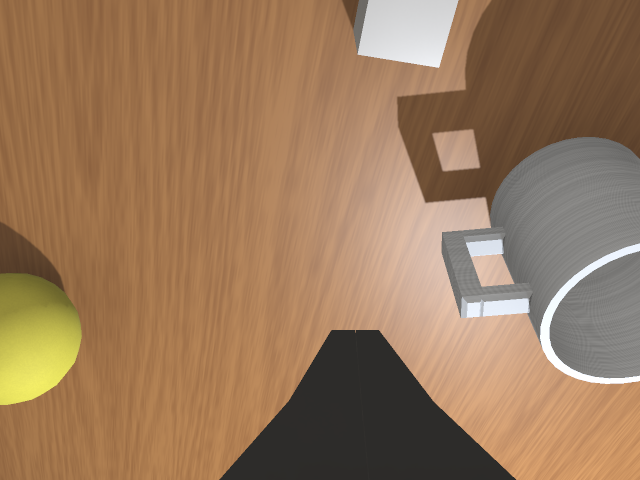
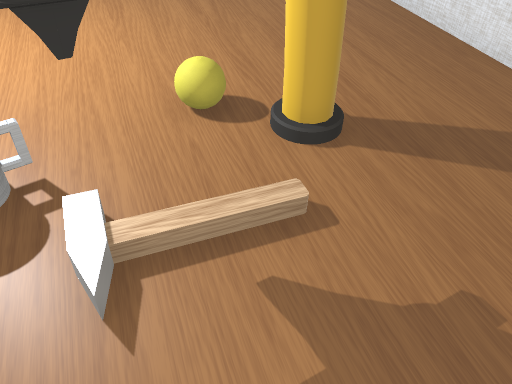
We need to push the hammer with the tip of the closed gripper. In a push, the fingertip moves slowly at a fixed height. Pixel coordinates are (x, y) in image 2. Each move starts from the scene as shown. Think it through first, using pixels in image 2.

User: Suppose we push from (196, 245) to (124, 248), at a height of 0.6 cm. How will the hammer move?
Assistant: Center of mass: (101, 238)
Looking along the push, its line passes 0.5 cm left of the center of mass.
The fingertip meets that side 74° from head-on, so it slides along it, and the force ends up right of the center of mass.
That turns it counterclockwise.
Answer: It slides, and turns counterclockwise by about 10° (seen from above).

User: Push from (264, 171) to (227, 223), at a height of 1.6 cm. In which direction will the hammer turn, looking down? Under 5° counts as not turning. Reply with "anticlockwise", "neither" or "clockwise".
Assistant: Center of mass: (101, 238)
Looking along the push, its line passes 8.9 cm left of the center of mass.
Pushing on the left turns it clockwise.
Answer: clockwise
